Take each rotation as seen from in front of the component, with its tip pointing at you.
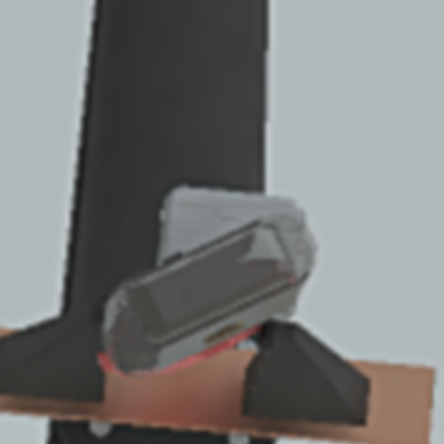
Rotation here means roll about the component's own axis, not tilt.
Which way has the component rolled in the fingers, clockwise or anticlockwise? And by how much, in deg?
31° anticlockwise
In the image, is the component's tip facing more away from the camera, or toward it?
Toward
